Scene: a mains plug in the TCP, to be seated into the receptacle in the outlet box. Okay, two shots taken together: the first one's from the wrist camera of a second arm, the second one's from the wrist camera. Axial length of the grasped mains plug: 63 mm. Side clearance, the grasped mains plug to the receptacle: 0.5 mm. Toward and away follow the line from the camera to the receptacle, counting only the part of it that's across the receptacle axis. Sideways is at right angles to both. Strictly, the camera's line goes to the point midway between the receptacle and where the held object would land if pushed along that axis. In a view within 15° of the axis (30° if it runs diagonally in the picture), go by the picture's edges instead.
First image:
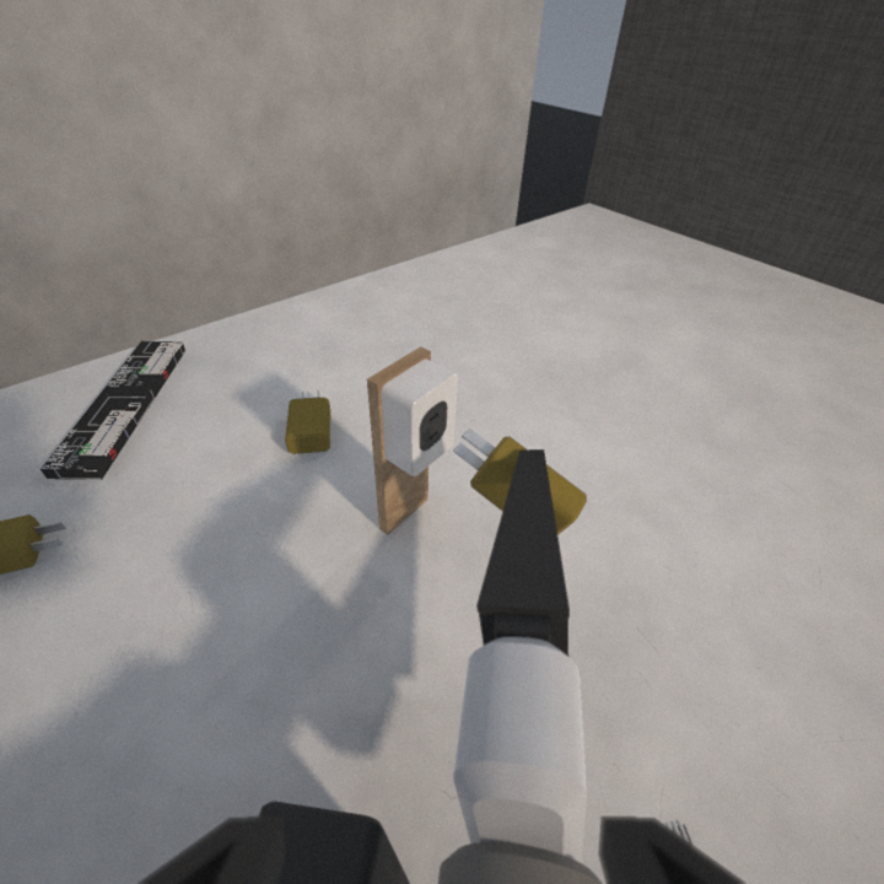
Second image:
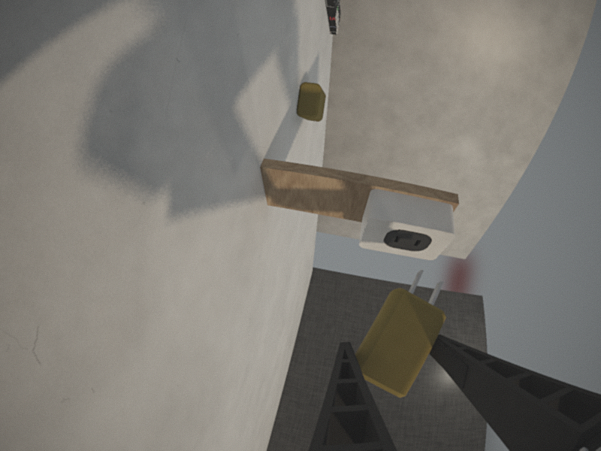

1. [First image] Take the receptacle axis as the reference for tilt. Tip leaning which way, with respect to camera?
Toward the camera.

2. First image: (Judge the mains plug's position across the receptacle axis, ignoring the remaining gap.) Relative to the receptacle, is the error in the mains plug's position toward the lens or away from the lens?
Toward the lens

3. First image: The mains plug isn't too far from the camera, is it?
No, it isn't.

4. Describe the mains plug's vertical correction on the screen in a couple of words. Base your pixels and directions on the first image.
Move it down

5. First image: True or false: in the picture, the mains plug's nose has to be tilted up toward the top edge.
False

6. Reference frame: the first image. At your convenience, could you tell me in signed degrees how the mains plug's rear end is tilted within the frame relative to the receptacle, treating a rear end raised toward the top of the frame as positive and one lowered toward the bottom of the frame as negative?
-8°
